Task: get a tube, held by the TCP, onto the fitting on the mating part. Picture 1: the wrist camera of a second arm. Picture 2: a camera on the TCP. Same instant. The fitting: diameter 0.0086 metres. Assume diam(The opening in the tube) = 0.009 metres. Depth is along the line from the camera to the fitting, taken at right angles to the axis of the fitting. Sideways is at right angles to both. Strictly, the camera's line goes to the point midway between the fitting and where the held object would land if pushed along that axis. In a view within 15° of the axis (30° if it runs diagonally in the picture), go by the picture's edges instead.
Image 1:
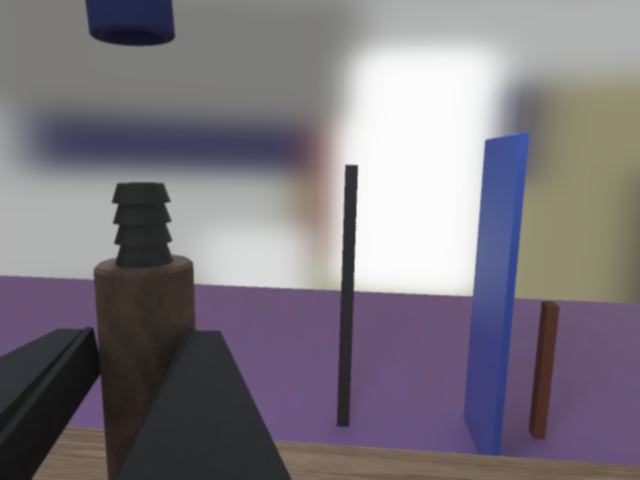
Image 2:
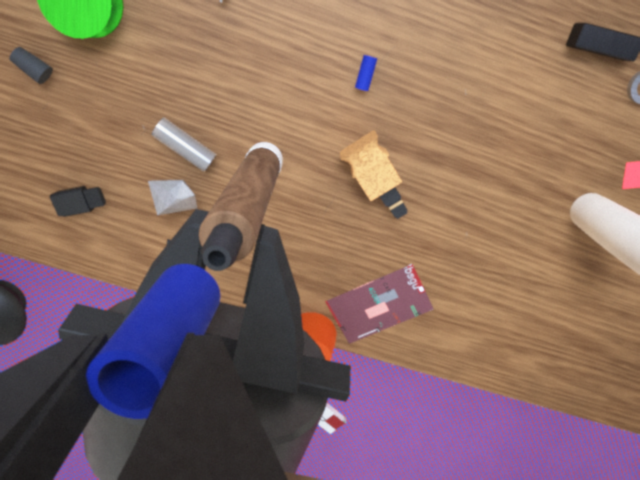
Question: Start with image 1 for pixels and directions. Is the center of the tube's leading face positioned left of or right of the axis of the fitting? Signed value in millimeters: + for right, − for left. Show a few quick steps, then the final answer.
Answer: Leading end at [133, 37], fitting at [140, 182]
Gap along the axis ≈ 21.8 mm
Pushed straight on, it lands at [141, 182]
Its miss has a component of 0.4 px right
Scale that way ≈ 6.83 px/mm
Offset = 0.4 / 6.83 = 0.1 mm
Answer: +0.1
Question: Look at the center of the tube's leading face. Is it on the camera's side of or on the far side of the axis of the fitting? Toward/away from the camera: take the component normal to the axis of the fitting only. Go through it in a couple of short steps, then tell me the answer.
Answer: Image 1: leading end at [133, 37], fitting at [140, 182]
Image 2: leading end at [189, 291], fitting at [216, 258]
Let g be the gap along the axis, d the offset away from image 1's camera, and s the offset to the right in image 1
s ≈ 0.1 mm
In image 1 it looks 22.0 mm out along the axis: 1.0 g + 0.04 d = 22.0
In image 2 it looks 7.9 mm out along the axis: 0.48 g - 0.73 d - 0.49 s = 7.9
Solving: g = 21.9 mm, d = 3.5 mm
Answer: far side
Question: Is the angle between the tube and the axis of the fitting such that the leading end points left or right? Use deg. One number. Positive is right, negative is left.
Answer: +3
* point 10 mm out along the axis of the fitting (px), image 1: [137, 115]
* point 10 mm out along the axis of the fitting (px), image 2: [207, 278]
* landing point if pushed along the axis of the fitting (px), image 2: [214, 245]
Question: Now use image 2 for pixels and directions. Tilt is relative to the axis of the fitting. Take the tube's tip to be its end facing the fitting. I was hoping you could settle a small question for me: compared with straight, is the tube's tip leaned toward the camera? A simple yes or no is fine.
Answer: Yes
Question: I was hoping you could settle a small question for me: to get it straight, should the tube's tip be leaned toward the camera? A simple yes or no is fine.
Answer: No
